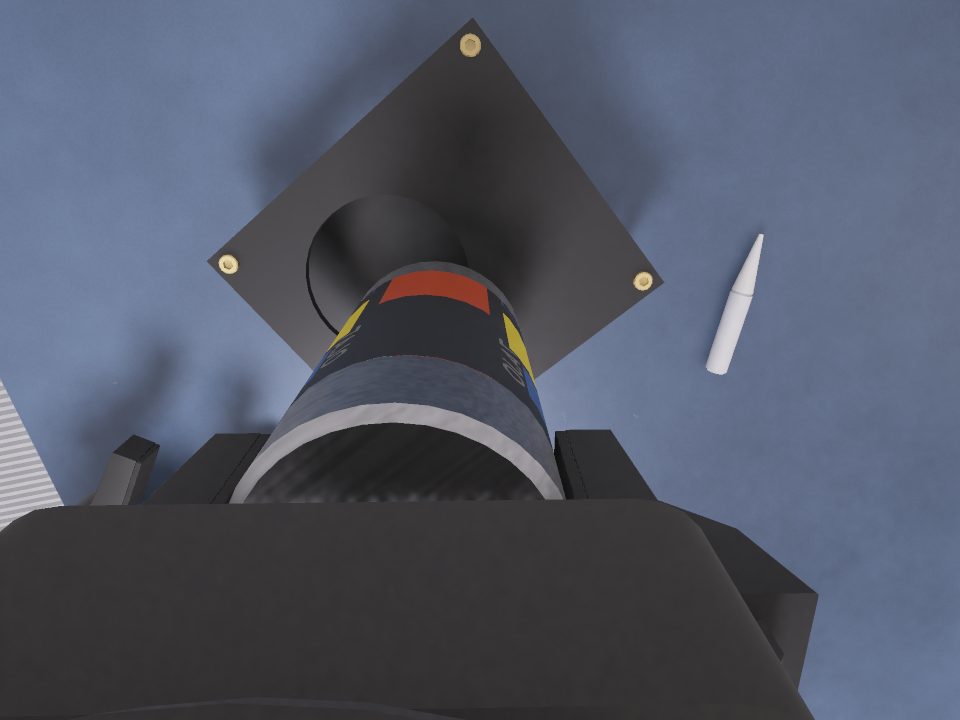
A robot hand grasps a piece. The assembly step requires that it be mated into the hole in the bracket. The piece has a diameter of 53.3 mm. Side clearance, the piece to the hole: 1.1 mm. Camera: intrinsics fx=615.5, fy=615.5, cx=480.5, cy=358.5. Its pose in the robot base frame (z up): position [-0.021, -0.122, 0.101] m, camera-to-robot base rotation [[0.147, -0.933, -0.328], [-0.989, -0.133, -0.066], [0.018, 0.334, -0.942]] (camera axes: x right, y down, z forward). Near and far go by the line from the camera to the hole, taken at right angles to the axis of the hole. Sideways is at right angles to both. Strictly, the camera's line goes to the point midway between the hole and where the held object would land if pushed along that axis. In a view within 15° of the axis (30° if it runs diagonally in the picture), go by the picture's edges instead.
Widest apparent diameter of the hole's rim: 166 px
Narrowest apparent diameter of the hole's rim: 157 px
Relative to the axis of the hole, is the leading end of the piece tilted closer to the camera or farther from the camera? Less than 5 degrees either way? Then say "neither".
neither
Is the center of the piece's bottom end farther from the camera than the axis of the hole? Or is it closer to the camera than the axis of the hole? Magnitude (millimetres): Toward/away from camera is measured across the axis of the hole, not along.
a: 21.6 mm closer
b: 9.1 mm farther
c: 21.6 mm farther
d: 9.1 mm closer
b
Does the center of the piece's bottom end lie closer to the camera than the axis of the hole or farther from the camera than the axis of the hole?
Farther
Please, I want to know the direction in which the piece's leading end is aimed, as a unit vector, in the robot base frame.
[0.00, 0.00, -1.00]
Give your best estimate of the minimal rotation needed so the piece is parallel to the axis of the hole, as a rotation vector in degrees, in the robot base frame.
[0, 0, 0]
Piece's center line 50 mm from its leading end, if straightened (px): (425, 410)
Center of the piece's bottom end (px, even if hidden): (436, 344)
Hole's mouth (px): (388, 278)
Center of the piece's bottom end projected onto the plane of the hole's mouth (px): (439, 323)
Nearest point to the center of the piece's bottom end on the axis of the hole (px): (378, 294)
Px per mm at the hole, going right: 3.0
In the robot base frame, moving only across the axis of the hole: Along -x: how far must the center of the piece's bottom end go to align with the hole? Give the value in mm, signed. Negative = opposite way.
-13.4
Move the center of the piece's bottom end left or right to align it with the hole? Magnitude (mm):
Left, 21.7 mm
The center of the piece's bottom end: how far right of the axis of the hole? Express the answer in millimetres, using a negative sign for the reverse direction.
21.7
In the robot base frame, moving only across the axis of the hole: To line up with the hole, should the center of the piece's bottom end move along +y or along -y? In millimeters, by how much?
+y, 19.3 mm
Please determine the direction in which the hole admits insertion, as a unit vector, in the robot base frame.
[0.00, 0.00, -1.00]
